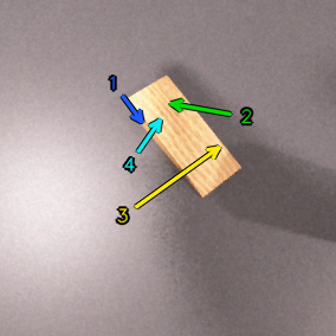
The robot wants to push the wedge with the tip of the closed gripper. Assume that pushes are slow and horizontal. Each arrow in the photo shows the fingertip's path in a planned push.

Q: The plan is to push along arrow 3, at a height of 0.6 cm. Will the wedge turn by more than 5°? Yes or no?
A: Yes
